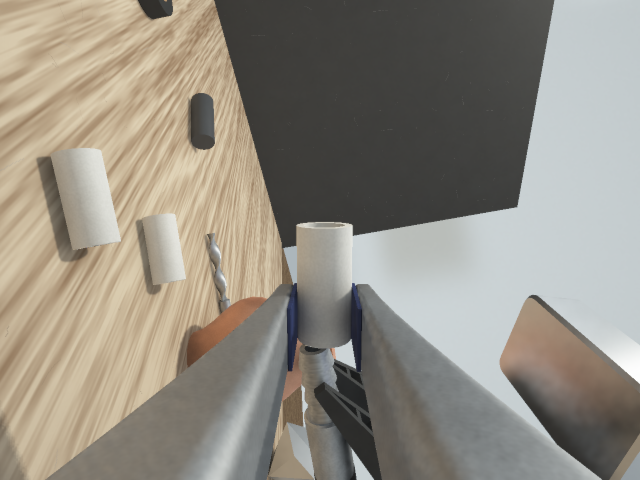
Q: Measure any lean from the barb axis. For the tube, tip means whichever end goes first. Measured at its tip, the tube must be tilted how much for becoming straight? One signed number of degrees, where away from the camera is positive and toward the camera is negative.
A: +6°

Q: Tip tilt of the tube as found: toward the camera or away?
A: As found, the tip is tilted 6° toward the camera.

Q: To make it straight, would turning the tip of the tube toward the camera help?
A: No

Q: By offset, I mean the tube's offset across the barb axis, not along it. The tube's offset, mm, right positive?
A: 3.8 mm

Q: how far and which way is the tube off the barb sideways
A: 3.8 mm right

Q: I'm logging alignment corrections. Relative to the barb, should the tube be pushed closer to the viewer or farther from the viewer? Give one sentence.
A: It should be pushed farther from the viewer.

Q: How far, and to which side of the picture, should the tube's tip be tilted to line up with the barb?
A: 9° to the right

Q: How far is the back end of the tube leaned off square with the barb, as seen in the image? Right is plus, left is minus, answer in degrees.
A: 9°

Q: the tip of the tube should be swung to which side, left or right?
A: right
